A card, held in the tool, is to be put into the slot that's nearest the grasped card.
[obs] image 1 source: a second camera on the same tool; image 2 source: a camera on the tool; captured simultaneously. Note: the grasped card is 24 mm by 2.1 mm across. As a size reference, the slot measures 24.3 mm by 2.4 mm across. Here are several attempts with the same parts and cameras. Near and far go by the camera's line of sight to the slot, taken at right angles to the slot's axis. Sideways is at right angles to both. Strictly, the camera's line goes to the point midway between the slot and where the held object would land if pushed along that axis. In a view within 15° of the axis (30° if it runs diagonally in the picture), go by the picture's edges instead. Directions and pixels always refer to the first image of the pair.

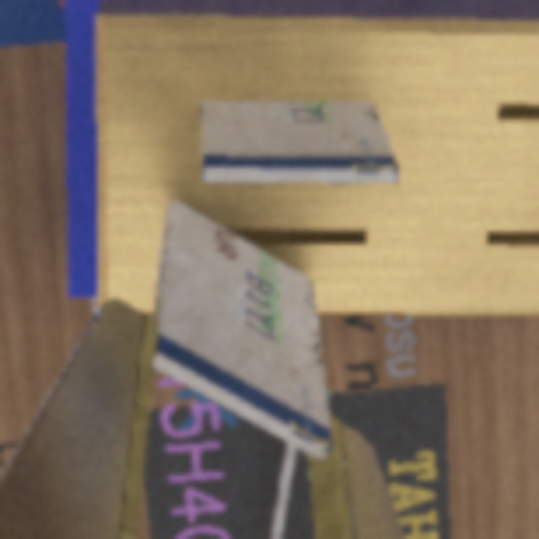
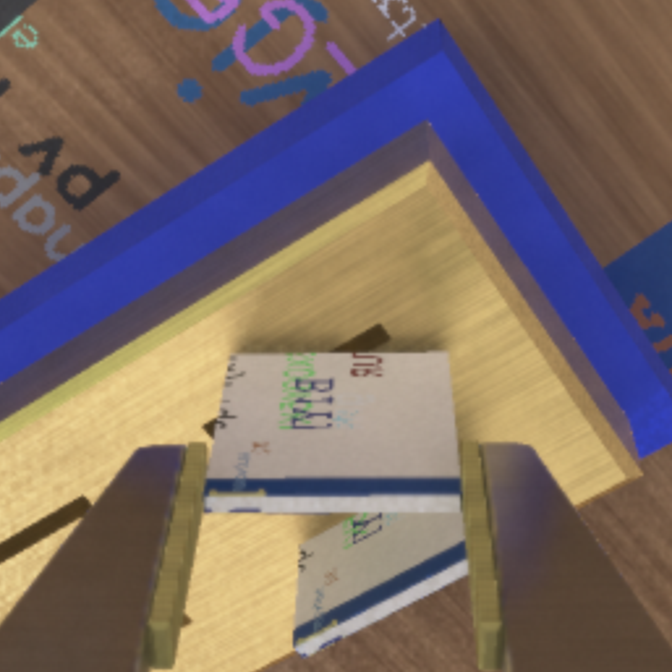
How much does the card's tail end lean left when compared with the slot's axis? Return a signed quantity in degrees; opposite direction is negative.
2.4
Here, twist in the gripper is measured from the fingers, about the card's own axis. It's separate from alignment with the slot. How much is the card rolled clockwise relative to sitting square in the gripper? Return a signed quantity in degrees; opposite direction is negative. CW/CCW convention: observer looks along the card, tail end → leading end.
0.0
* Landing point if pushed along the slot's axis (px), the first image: (239, 238)

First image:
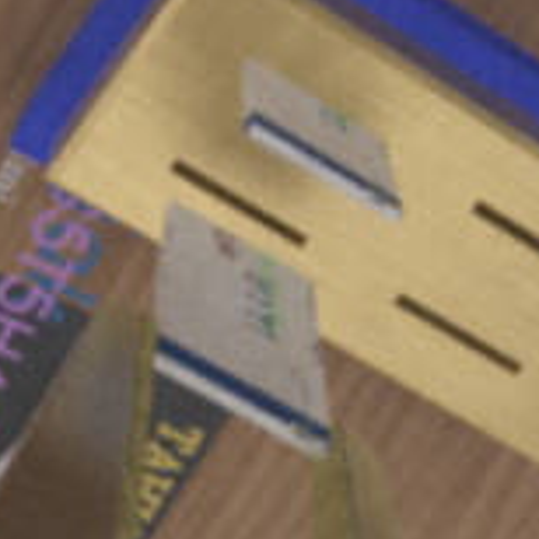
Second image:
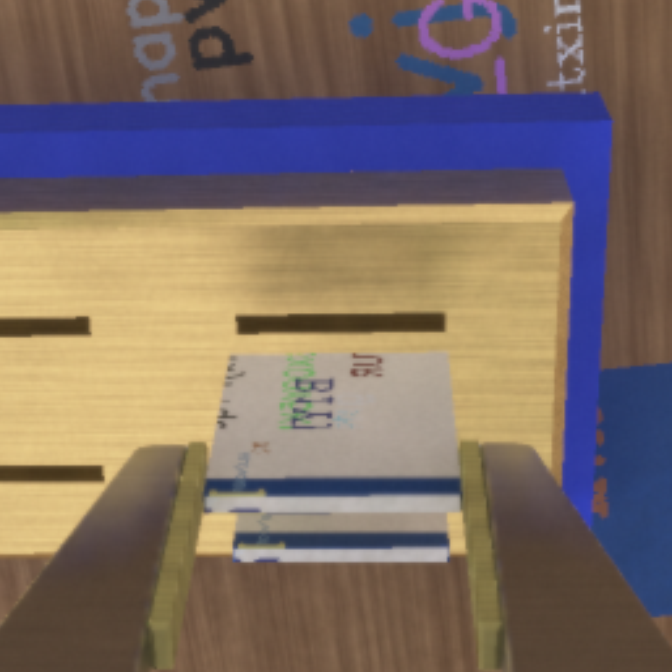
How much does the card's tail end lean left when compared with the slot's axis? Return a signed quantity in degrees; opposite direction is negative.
0.0
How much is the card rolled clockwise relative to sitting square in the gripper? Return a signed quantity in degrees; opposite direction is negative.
0.0
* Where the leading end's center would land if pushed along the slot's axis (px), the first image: (239, 204)

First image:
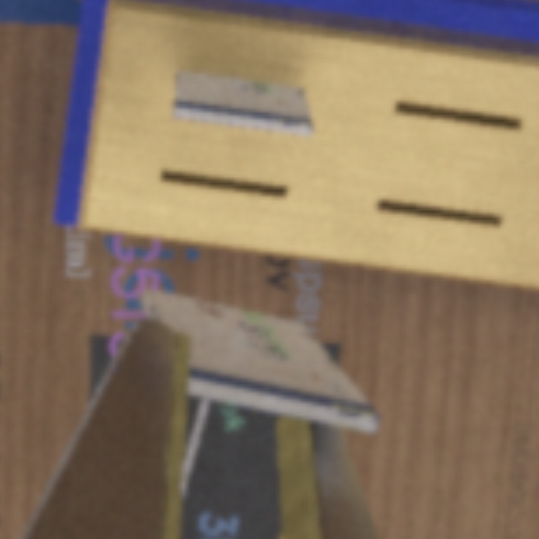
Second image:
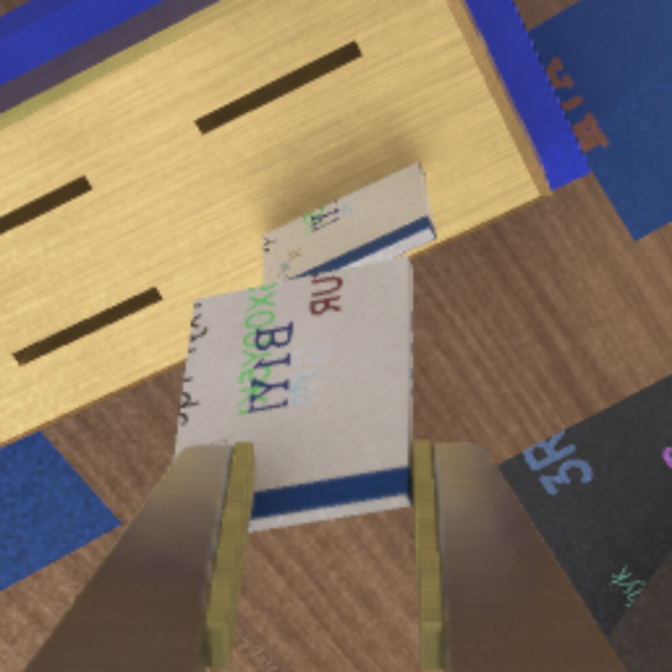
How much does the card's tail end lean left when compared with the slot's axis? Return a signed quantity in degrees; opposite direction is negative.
-12.3
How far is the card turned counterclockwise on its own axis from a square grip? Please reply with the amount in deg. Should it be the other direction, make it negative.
15.7
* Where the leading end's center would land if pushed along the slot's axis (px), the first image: (220, 170)

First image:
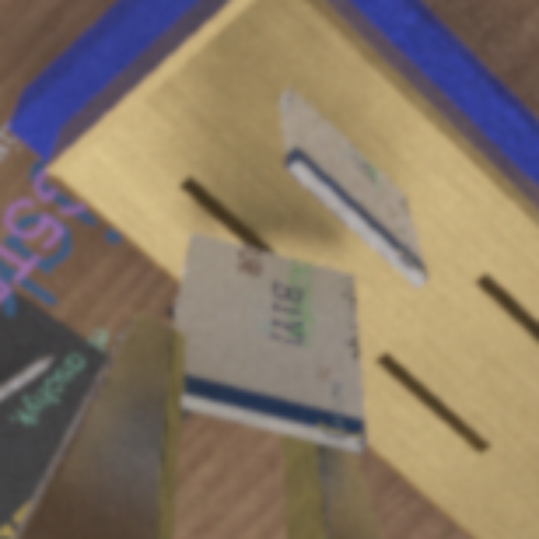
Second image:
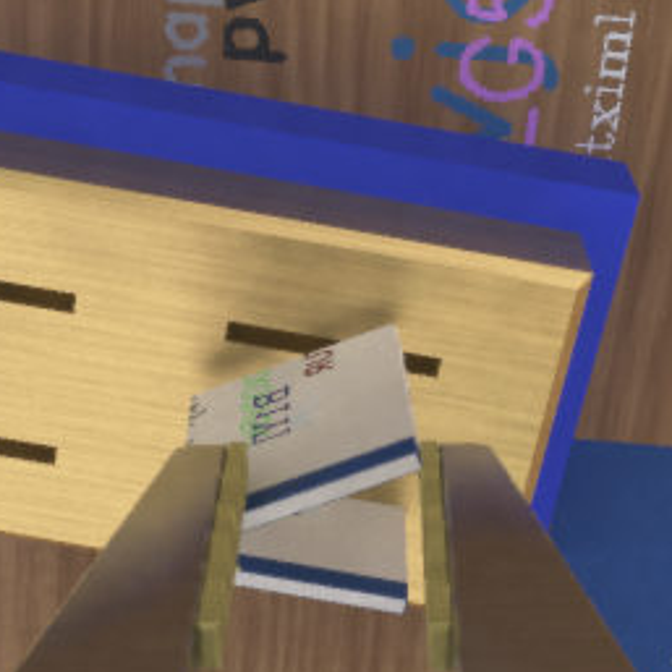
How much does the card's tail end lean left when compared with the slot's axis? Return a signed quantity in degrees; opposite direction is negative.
3.5
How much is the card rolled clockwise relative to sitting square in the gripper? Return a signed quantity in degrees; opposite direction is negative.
-19.6
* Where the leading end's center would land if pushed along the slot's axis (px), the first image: (269, 244)

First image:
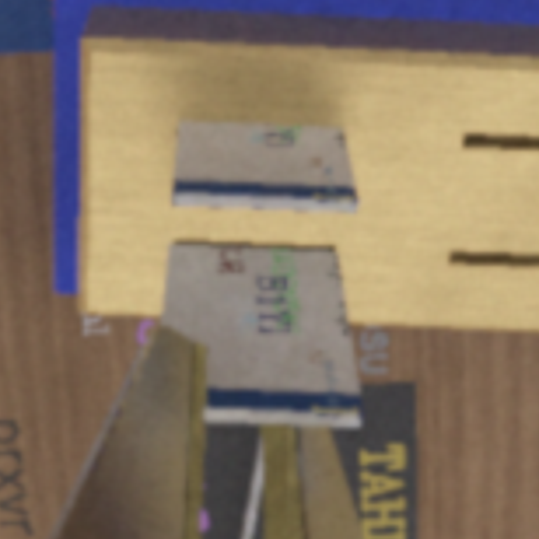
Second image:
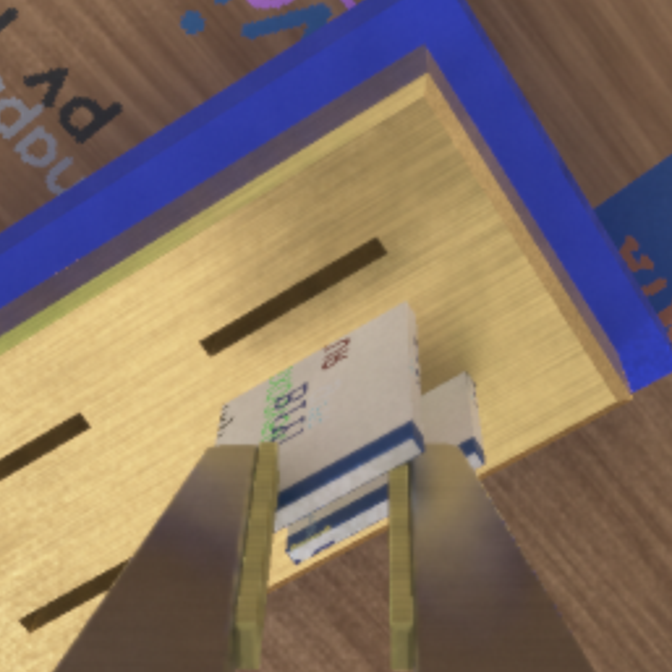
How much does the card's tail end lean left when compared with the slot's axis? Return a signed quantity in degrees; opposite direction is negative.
0.0
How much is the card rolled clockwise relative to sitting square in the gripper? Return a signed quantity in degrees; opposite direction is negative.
-31.1
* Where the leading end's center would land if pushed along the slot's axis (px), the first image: (252, 220)

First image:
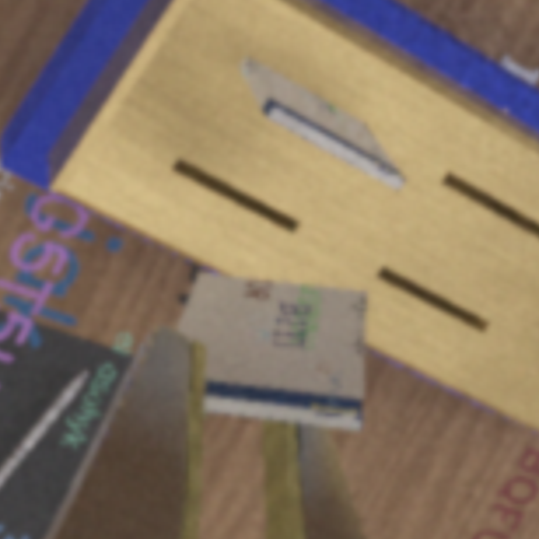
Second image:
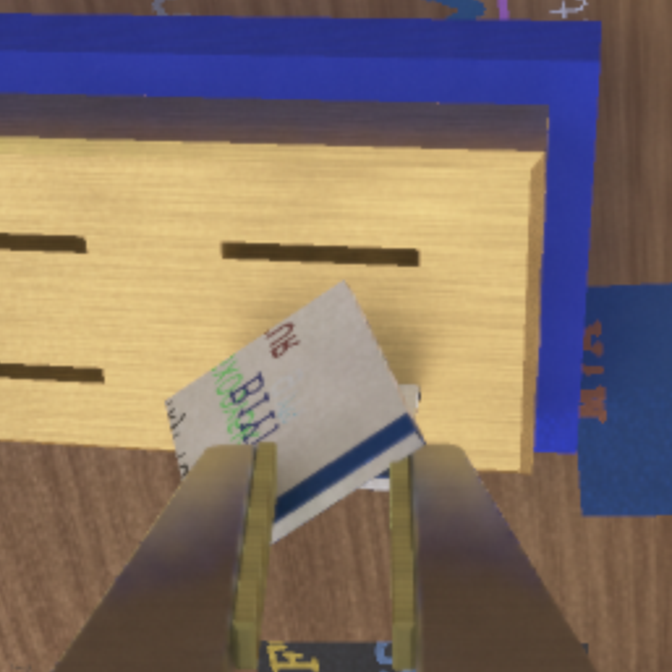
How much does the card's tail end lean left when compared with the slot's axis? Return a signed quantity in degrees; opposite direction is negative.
14.7
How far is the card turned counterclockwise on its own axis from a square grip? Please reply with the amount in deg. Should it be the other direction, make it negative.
31.2
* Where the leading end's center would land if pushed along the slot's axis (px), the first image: (250, 210)
